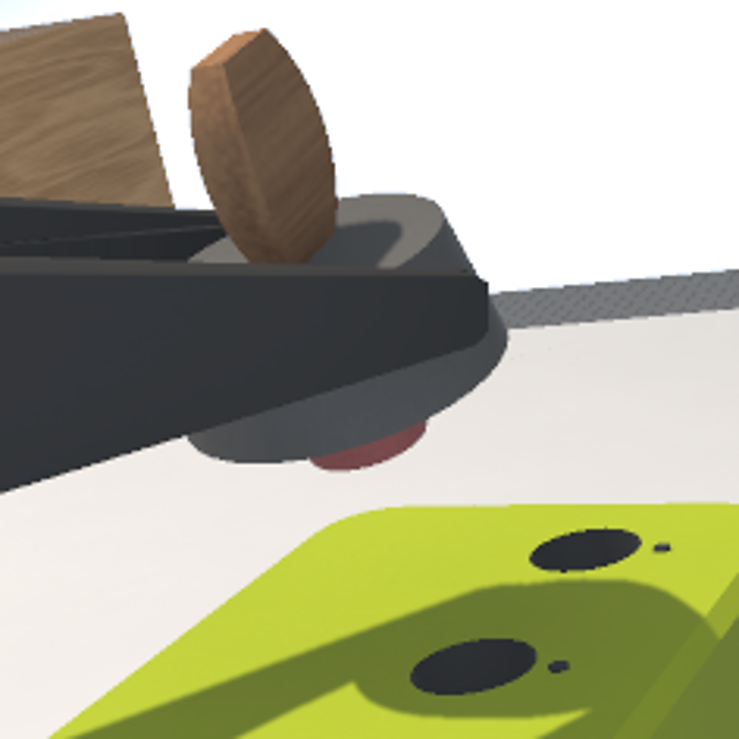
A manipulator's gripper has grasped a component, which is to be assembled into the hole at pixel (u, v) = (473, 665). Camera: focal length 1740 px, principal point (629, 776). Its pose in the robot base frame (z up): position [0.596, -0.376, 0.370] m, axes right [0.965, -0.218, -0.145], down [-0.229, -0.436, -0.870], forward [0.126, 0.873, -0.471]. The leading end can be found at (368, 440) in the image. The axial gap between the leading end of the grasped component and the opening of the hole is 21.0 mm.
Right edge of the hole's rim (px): (537, 652)
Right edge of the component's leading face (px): (426, 422)
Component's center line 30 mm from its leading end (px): (258, 132)
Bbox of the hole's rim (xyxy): [410, 638, 537, 695]
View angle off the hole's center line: 66°
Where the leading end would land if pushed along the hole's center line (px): (412, 637)
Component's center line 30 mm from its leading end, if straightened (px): (295, 113)
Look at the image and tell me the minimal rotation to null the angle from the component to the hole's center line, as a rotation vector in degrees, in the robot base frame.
[-8, 7, 0]
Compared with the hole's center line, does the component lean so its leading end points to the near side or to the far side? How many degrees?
Far side, 8°
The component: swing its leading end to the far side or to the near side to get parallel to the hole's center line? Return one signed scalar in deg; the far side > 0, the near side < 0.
-8
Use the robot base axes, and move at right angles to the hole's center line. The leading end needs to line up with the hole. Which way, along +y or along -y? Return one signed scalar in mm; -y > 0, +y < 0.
10.4
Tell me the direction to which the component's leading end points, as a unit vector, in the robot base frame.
[0.12, 0.14, -0.98]
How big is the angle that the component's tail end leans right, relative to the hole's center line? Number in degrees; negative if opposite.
-6
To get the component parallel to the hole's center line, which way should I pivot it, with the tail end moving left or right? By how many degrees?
Right, 6°
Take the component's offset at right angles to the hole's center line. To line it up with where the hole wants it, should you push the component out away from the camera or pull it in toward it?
Pull in
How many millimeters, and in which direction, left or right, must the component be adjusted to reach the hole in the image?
5.3 mm, right
